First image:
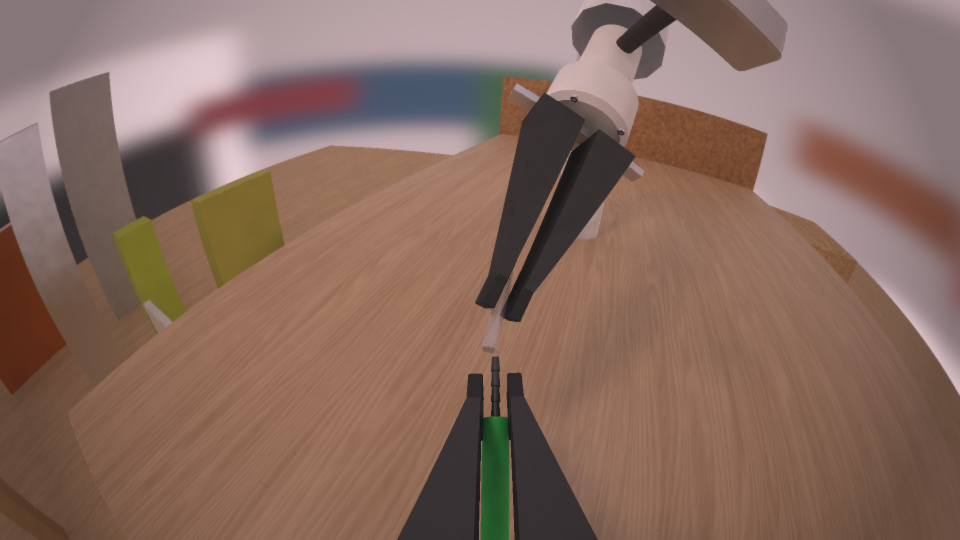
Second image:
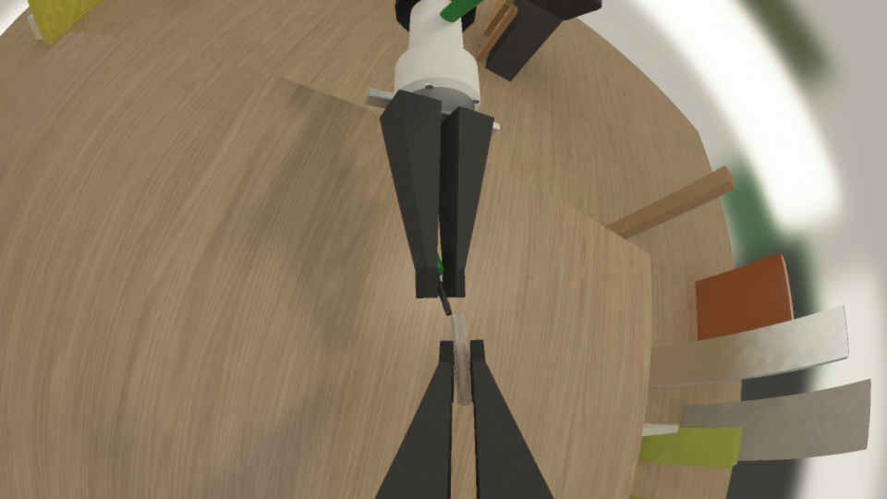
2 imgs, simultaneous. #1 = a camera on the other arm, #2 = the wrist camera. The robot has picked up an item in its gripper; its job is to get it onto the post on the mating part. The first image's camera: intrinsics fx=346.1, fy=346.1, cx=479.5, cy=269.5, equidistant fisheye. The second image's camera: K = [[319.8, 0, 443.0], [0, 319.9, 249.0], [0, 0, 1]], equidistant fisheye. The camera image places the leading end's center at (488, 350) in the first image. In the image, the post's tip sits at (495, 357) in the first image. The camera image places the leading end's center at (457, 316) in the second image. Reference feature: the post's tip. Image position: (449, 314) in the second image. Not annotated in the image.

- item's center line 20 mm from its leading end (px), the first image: (496, 315)
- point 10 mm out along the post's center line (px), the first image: (495, 338)
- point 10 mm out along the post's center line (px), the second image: (454, 329)
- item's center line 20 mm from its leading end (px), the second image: (460, 350)
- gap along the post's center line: 3 mm
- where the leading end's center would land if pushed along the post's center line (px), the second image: (455, 312)
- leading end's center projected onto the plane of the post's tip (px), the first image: (488, 356)
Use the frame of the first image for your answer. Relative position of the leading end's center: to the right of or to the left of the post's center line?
left
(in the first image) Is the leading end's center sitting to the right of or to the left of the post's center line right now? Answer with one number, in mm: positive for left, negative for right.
3
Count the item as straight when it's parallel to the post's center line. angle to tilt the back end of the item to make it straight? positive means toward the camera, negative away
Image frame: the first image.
+6°
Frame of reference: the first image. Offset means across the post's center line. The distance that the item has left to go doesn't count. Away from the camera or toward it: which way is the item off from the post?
toward
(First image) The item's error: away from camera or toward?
Toward the camera.
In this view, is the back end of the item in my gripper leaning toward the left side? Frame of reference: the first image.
No
